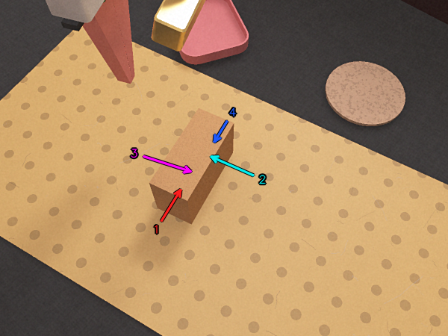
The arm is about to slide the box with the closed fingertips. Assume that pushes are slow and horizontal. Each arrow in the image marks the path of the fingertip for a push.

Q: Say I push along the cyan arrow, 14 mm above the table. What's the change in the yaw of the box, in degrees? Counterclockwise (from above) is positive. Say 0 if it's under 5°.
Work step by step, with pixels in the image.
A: The push goes from [253, 175] to [211, 156].
In the image, it goes mostly left.
The center of mass is at [195, 166]. Projected to the push's height, it's at [195, 173].
The push's line passes above the center of mass.
Pushing left, above the center of mass, turns it counterclockwise.
Answer: 22
